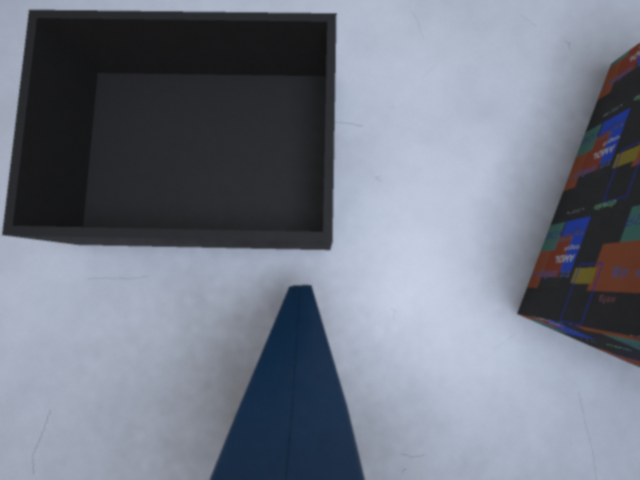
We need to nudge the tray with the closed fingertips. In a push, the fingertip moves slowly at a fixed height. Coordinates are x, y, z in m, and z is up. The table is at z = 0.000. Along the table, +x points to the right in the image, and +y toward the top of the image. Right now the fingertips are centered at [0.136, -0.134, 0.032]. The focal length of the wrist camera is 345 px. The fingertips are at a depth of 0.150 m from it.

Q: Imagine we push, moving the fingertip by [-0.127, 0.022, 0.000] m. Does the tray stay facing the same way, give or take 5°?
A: Yes

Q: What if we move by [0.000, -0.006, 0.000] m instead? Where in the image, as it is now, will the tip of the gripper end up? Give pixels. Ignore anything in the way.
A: [301, 305]

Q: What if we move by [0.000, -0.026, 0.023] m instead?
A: [296, 367]

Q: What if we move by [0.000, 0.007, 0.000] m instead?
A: [301, 274]

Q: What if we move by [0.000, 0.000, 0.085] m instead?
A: [272, 308]

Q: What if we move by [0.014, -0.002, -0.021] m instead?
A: [332, 294]
